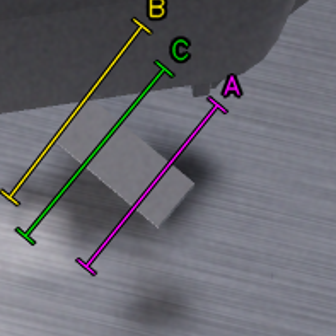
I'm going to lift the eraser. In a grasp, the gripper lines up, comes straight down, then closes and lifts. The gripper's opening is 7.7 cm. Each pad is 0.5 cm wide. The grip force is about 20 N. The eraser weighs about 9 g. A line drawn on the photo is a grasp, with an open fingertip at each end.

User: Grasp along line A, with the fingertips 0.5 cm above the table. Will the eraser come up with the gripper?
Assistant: Yes.
